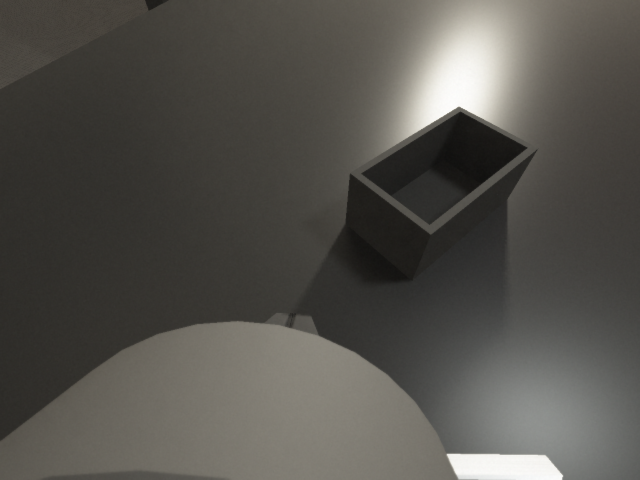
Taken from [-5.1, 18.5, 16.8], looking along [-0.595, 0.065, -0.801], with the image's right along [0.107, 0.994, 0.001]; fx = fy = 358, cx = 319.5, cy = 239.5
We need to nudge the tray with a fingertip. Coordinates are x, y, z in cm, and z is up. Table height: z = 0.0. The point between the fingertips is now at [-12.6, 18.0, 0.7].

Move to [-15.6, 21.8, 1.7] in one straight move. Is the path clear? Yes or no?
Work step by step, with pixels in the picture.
Path of the gripper's tip: [293, 316] to [361, 249]
Height above the table: 0.7 cm to 1.7 cm
Nothing is in the way.
Answer: Yes

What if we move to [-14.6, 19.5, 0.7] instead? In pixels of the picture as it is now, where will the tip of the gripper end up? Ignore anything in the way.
[320, 278]

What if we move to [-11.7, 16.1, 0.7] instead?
[254, 340]
